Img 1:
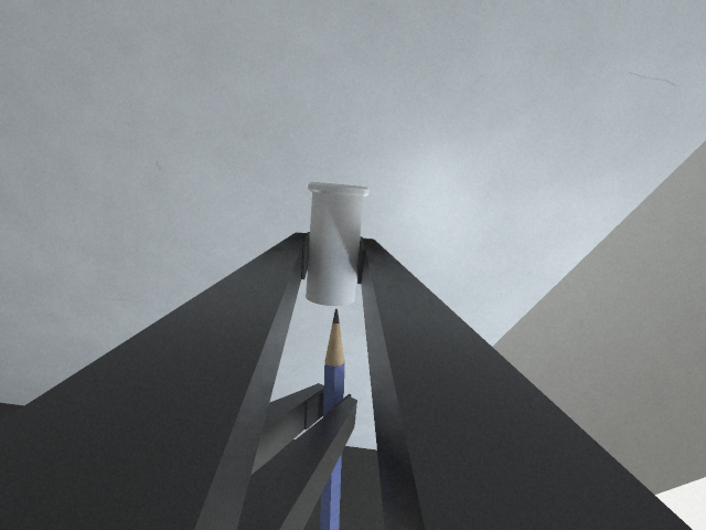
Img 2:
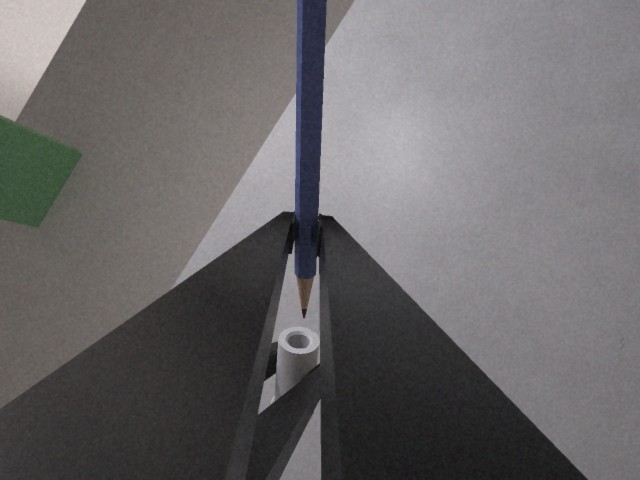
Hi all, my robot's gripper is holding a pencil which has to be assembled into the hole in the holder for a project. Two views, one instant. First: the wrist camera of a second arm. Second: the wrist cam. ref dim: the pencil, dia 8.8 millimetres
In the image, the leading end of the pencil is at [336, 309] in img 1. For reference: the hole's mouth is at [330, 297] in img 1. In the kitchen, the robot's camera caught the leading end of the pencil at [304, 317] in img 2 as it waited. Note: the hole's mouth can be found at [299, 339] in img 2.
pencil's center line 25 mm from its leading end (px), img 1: [334, 372]
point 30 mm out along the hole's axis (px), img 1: [324, 375]
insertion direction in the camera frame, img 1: [0.09, -0.97, -0.21]
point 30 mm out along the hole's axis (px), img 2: [305, 274]
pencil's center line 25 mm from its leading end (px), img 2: [305, 264]
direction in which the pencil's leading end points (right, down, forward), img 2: [-0.04, 0.93, 0.37]
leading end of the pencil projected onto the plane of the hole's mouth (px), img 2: [302, 329]
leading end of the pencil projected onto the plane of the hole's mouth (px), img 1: [337, 293]
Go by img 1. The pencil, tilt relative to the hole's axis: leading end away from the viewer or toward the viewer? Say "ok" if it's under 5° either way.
ok
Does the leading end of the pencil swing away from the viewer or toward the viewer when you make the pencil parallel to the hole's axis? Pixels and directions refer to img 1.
toward
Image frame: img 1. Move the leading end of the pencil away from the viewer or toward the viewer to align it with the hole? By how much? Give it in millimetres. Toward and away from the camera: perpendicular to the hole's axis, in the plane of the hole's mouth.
toward, 6 mm
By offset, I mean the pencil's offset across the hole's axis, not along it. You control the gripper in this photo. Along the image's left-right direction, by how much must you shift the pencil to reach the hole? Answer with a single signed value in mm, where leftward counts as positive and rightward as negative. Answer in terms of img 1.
+3 mm
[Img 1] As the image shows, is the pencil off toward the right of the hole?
Yes
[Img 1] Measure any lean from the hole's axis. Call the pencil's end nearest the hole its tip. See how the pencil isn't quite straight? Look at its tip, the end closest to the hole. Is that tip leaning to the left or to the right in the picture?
Left
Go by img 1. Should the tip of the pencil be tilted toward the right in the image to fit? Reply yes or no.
yes
